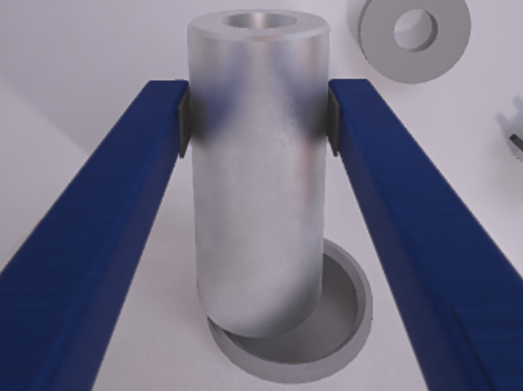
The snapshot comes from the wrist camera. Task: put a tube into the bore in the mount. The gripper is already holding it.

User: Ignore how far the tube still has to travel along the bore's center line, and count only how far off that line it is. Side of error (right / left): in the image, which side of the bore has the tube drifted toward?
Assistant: Left
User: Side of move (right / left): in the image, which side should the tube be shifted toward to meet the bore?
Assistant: Right
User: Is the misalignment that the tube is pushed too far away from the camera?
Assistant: Yes
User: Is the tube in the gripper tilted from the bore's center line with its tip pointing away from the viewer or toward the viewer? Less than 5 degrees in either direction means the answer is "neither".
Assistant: neither
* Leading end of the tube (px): (259, 278)
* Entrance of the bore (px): (288, 287)
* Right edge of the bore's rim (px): (356, 286)
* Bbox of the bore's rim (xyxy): [220, 238, 357, 355]
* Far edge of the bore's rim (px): (285, 238)
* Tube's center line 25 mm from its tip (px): (259, 190)
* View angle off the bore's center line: 46 degrees
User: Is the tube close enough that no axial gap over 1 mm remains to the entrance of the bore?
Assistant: Yes
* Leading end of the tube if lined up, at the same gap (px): (288, 285)
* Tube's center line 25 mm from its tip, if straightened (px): (256, 190)
